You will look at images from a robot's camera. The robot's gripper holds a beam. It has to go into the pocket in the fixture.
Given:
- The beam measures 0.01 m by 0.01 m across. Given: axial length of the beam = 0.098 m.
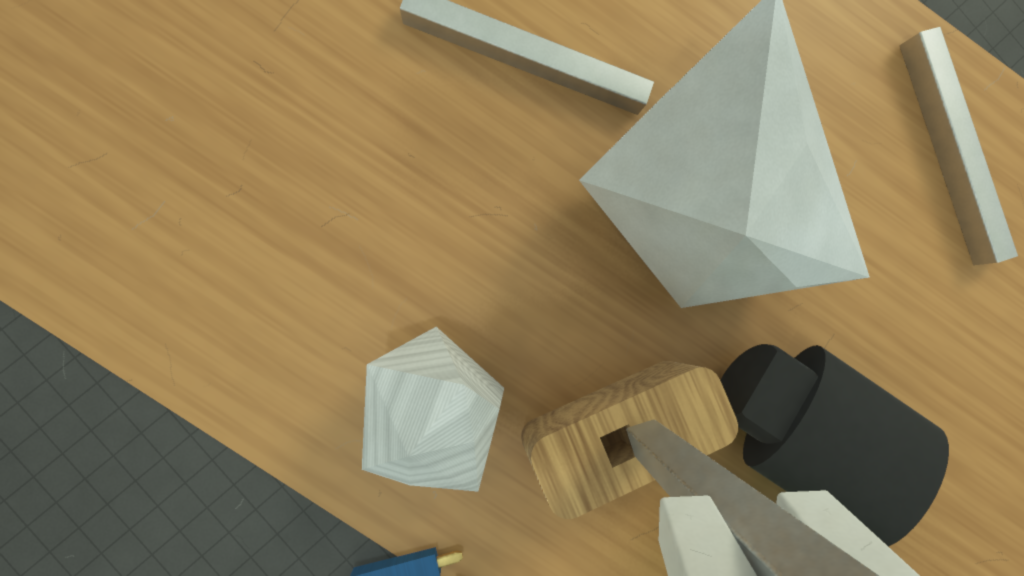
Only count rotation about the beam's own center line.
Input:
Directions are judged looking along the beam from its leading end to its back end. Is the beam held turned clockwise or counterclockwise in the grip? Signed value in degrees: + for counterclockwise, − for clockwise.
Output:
-14.5
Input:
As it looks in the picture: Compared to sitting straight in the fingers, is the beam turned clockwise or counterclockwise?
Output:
Counterclockwise
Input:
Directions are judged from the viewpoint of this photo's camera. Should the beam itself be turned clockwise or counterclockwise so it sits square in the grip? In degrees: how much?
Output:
14.5° clockwise
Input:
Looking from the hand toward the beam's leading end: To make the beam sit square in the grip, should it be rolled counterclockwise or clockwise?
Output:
Clockwise
